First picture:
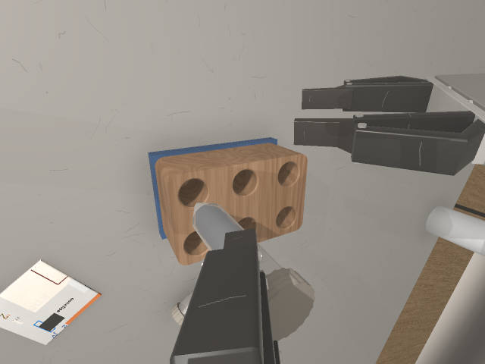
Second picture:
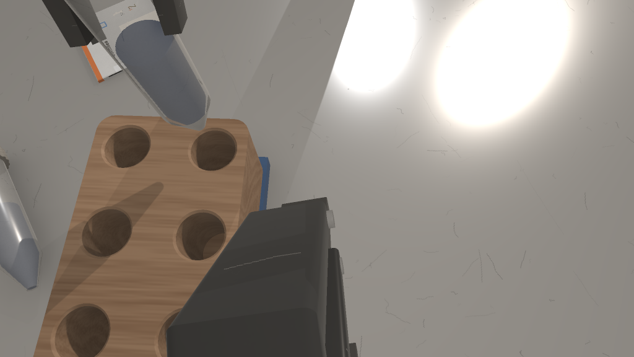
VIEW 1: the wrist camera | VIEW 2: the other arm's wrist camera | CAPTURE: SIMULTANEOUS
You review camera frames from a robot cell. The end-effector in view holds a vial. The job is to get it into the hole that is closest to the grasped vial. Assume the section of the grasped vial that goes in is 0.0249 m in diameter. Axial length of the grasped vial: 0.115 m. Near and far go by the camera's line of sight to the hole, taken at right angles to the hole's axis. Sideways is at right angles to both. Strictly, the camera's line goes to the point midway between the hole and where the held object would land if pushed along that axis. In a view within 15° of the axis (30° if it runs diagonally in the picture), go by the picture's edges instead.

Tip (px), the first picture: (198, 206)
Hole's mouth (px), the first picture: (194, 193)
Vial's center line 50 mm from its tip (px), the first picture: (225, 238)
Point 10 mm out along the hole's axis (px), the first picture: (198, 198)
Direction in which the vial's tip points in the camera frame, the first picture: [-0.48, -0.33, 0.81]
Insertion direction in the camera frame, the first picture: [-0.47, -0.32, 0.83]
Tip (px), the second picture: (199, 125)
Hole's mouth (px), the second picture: (212, 149)
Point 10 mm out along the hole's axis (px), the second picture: (207, 141)
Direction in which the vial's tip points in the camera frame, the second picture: [0.03, 0.34, 0.94]
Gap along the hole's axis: 21.1 mm
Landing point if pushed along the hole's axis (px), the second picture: (210, 143)
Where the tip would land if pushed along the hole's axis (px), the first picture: (190, 196)

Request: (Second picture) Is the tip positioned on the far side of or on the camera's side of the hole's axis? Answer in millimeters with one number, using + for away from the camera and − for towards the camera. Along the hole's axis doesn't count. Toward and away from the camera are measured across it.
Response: 4.1

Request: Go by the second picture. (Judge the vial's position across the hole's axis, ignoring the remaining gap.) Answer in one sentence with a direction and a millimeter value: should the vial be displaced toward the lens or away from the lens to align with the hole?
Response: It should be displaced 4.1 mm toward the lens.
